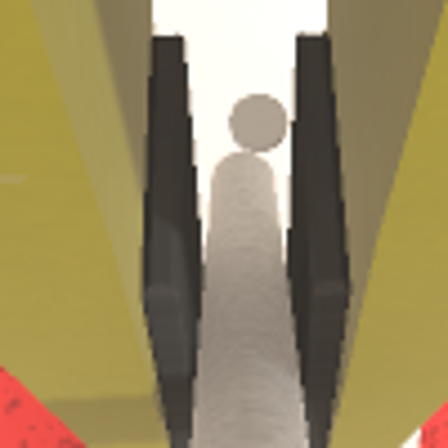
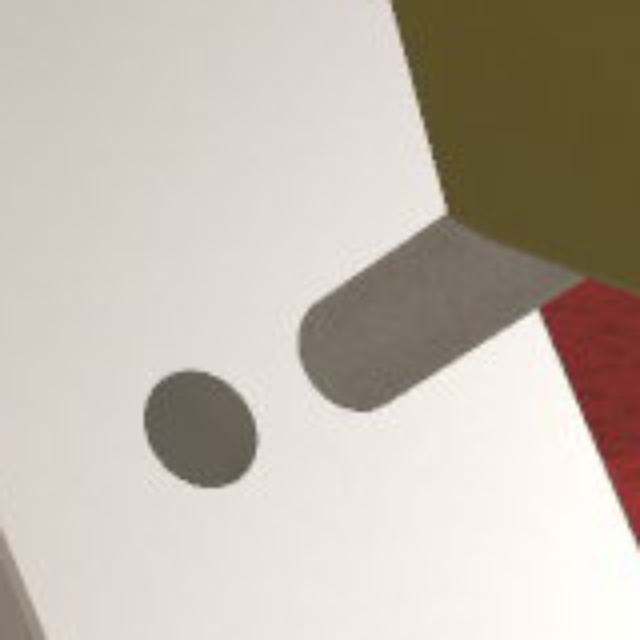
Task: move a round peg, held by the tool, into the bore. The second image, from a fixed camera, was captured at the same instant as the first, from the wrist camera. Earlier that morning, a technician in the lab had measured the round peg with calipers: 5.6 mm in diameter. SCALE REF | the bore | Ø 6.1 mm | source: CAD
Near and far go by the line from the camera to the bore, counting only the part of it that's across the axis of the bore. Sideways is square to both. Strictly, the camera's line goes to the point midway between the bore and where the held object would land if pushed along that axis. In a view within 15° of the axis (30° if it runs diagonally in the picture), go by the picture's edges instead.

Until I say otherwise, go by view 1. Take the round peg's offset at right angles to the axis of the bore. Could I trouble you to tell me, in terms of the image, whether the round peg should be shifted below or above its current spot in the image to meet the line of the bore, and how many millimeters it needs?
Above, 2.0 mm
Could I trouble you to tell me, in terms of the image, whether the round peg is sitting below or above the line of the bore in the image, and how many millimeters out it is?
Below, 2.0 mm
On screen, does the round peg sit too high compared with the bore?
No
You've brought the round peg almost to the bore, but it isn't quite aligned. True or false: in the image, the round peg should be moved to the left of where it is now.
False
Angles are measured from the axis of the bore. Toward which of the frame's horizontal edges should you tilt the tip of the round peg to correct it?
Toward the bottom edge
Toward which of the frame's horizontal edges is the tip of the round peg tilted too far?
Toward the top edge
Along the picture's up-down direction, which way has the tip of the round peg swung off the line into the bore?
Upward
